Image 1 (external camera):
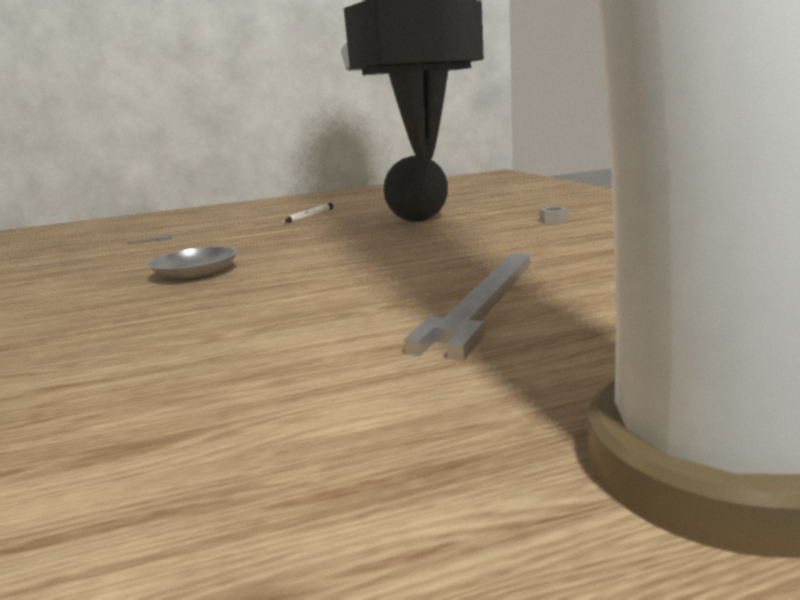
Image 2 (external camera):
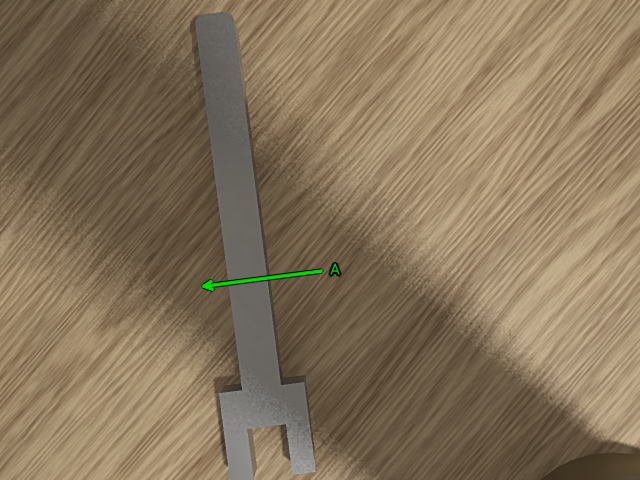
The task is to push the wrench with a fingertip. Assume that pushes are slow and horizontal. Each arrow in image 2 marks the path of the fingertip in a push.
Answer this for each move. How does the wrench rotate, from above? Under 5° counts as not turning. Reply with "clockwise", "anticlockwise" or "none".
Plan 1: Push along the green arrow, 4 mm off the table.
clockwise
